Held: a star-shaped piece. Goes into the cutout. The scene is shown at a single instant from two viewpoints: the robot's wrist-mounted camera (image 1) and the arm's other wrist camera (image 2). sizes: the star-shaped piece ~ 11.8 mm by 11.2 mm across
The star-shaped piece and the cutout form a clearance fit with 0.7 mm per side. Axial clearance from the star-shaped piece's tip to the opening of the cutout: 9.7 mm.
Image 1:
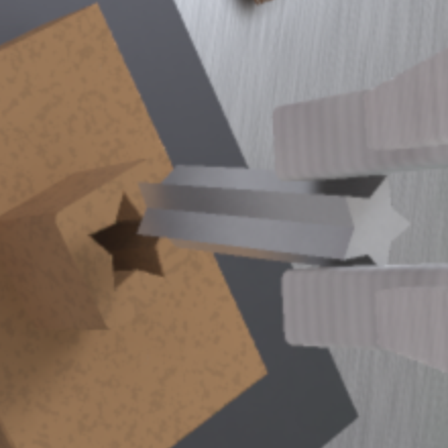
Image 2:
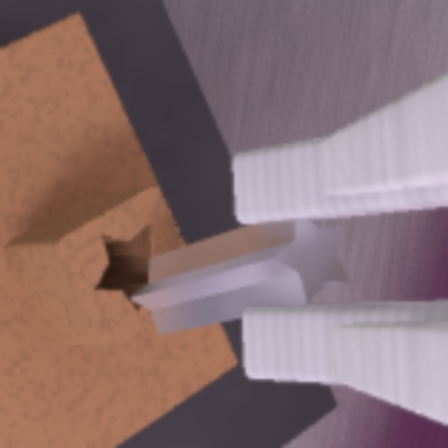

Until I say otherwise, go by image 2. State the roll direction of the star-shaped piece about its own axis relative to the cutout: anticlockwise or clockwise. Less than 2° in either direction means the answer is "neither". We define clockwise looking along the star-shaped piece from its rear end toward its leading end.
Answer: Clockwise
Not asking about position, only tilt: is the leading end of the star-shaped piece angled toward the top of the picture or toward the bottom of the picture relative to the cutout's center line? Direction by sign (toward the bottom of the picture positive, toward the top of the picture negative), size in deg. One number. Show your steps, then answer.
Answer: Leading end at (165, 295)
30 mm back along its center line: (268, 268)
If it were straight, that would be at (279, 297)
The difference has a component of 29.6 px toward the top of the picture
At about 7.64 px/mm, that's 29.6 / 7.64 = 3.9 mm
Its rear end leans asin(3.9 / 30) = 7° that way, so its leading end points toward the bottom of the picture
Answer: +7
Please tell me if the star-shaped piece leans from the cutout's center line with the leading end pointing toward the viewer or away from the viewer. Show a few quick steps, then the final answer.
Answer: Leading end at (165, 295)
30 mm back along its center line: (268, 268)
If it were straight, that would be at (279, 297)
The difference has a component of 9.3 px toward the viewer
At about 6.19 px/mm, that's 9.3 / 6.19 = 1.5 mm
Its rear end leans asin(1.5 / 30) = 3° that way, so its leading end points away from the viewer
Answer: Away
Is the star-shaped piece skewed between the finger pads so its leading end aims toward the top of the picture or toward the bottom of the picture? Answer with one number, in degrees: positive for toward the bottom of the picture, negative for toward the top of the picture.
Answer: +6
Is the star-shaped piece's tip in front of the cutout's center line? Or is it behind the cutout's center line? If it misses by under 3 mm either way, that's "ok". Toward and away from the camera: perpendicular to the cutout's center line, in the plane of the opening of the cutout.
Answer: ok
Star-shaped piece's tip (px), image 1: (165, 206)
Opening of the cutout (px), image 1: (132, 242)
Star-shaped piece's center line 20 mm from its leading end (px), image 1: (258, 215)
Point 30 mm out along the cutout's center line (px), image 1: (257, 230)
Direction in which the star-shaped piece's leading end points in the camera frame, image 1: [-0.62, -0.10, 0.78]
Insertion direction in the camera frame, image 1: [-0.58, 0.03, 0.81]
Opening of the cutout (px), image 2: (132, 266)
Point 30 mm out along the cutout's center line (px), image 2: (235, 263)
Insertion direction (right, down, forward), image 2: [-0.50, -0.03, 0.86]
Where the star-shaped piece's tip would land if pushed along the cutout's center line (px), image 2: (134, 295)
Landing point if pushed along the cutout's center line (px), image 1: (129, 211)
